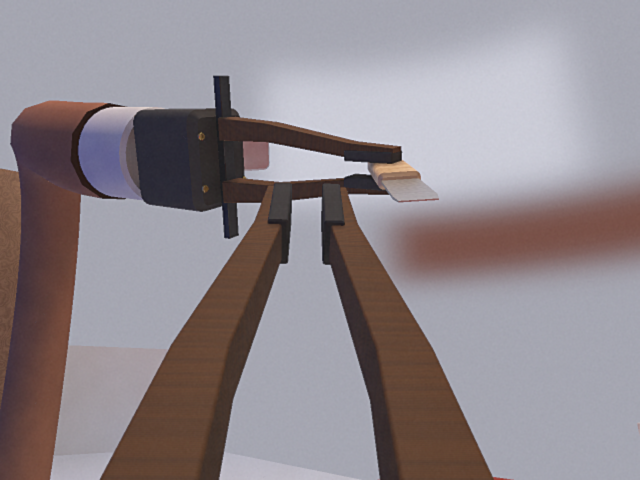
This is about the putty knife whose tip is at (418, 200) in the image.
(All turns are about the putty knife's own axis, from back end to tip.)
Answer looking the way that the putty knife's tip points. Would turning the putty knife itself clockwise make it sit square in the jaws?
No
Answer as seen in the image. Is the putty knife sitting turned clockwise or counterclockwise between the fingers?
Counterclockwise
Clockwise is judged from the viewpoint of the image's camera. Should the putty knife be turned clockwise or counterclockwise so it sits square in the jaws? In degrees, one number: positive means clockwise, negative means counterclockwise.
2.8
